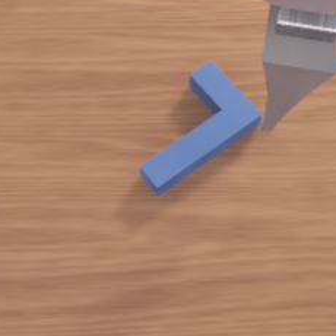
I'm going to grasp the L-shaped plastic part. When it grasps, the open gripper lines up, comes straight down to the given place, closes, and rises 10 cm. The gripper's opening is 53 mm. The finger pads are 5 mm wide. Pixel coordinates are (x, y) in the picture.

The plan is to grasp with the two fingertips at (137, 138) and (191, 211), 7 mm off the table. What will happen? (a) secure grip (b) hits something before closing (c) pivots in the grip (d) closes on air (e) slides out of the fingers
a
